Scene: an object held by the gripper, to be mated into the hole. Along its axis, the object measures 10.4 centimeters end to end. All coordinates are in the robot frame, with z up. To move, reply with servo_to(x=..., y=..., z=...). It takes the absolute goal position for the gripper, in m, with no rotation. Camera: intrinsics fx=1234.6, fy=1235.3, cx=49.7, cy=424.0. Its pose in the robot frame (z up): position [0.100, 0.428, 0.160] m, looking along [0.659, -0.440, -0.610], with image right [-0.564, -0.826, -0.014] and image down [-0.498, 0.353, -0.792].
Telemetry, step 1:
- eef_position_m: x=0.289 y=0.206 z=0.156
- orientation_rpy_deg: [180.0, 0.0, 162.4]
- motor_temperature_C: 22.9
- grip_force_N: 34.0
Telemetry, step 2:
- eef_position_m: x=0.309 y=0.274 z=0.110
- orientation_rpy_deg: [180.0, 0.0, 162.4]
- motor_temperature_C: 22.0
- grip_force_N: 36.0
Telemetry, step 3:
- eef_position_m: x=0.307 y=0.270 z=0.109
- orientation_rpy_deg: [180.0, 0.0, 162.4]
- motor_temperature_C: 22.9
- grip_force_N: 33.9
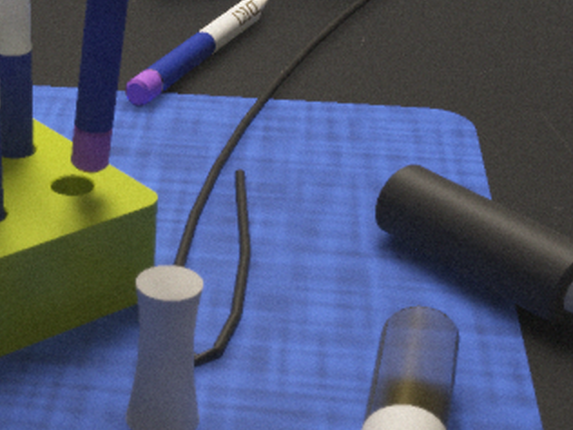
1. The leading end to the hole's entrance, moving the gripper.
servo_to(x=0.312, y=0.271, z=0.103)
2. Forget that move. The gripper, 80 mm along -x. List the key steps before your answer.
Now at x=0.307 y=0.270 z=0.109
Move by x=-0.080 y=0.000 z=0.000
x: 0.307 - 0.080 = 0.227
y: 0.270 + 0.000 = 0.270
z: 0.109 + 0.000 = 0.109
Answer: servo_to(x=0.227, y=0.270, z=0.109)
